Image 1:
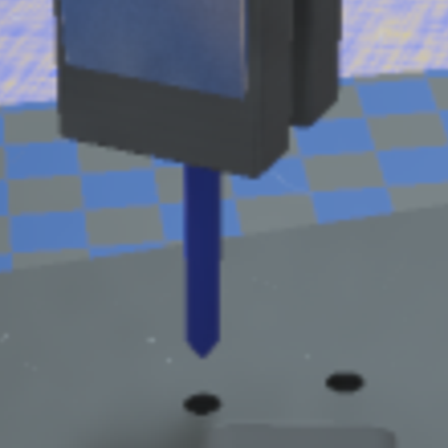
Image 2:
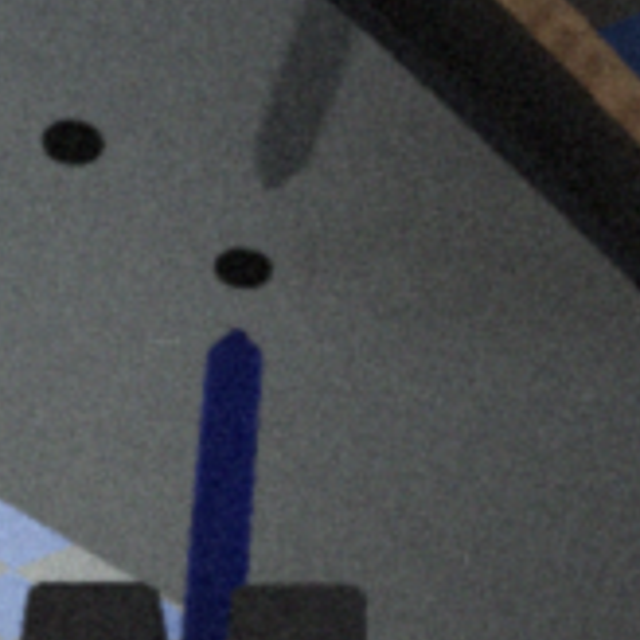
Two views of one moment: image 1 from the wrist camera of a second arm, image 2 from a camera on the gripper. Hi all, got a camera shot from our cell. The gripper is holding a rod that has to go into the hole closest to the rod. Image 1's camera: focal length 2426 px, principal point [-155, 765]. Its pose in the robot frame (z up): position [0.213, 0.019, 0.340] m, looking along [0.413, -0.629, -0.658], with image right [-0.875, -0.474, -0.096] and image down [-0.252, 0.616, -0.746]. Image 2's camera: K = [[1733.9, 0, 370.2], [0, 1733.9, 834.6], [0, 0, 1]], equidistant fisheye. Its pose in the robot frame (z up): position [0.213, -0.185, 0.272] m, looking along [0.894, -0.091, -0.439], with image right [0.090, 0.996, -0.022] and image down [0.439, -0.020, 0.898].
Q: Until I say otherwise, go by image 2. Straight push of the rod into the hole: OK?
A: Yes. It's lined up and straight, so slide it straight in.
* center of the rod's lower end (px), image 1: [202, 356]
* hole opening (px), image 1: [202, 404]
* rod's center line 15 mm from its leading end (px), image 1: [202, 240]
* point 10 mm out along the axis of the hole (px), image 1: [202, 330]
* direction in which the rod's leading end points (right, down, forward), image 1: [0.10, 0.74, 0.66]
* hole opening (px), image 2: [243, 268]
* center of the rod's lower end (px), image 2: [237, 332]
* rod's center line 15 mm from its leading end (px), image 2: [223, 497]
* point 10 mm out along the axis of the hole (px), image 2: [233, 368]
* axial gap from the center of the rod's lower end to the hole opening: 6.5 mm
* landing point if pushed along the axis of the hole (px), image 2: [243, 268]
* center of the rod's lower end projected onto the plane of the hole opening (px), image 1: [202, 404]

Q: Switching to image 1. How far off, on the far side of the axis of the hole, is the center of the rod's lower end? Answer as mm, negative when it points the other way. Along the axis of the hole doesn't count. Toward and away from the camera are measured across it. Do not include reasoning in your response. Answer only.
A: 0.0
